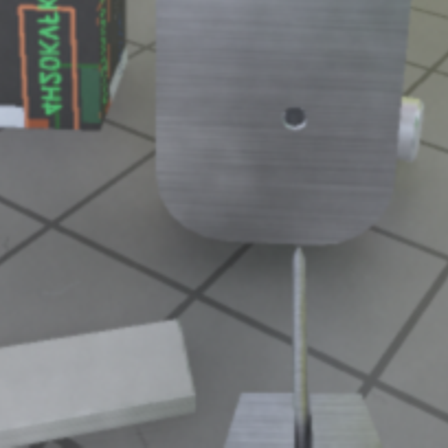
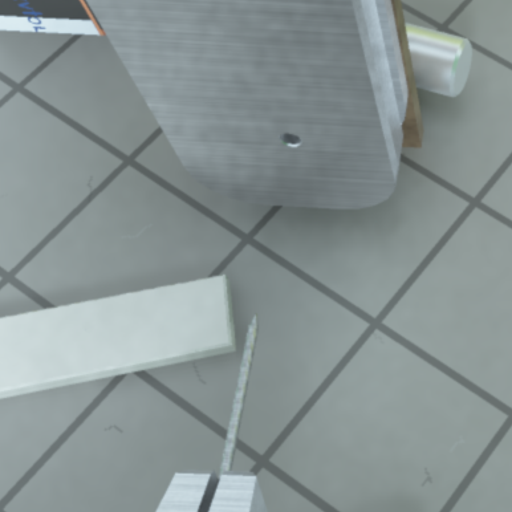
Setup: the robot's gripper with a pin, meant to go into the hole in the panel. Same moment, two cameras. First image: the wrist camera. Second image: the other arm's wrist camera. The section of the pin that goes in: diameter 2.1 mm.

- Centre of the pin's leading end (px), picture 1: [298, 247]
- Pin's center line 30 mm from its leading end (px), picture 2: [228, 455]

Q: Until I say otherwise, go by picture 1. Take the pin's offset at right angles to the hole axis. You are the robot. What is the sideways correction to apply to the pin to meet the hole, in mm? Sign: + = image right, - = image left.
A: -1 mm

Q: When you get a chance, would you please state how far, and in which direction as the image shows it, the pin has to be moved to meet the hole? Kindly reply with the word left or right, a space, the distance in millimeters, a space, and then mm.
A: left 1 mm
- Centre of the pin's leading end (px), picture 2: [256, 313]

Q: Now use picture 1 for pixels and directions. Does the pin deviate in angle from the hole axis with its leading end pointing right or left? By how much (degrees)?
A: Left, 1°
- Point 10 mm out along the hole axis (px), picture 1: [294, 143]
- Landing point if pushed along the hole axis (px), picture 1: [300, 109]
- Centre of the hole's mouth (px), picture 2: [290, 140]

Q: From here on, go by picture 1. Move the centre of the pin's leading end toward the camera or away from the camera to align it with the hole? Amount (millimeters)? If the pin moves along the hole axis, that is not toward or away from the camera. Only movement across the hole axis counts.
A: Away, 2 mm
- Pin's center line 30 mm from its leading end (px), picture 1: [300, 391]
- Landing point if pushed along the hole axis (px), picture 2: [293, 135]
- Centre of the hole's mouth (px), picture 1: [294, 117]
